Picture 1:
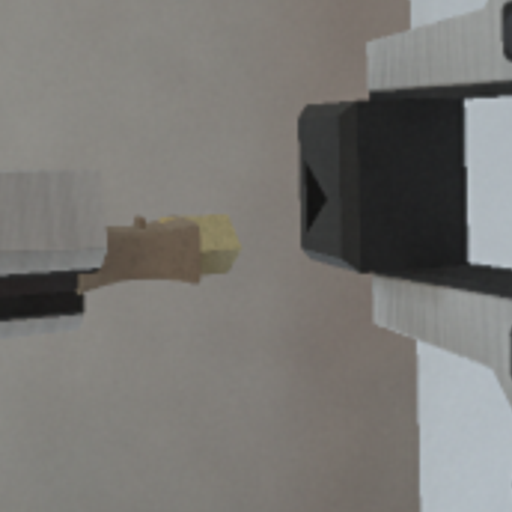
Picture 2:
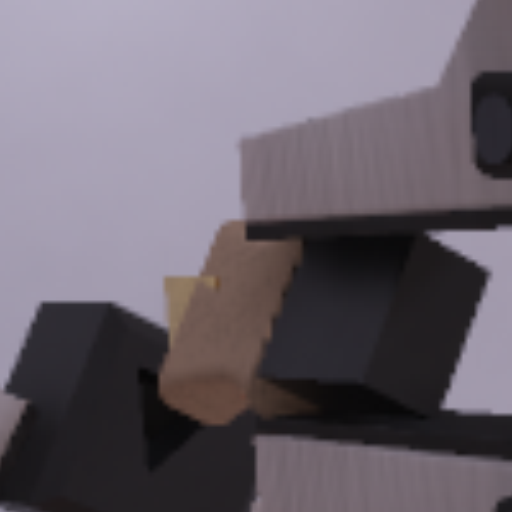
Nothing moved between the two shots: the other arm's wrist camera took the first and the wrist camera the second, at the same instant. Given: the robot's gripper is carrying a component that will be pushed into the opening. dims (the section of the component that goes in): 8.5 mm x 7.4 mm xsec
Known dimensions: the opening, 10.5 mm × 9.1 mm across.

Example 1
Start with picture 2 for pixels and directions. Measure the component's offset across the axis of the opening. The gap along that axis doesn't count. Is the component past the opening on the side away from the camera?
No
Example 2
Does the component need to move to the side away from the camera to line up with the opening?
Yes
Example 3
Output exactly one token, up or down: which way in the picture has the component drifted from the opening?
up
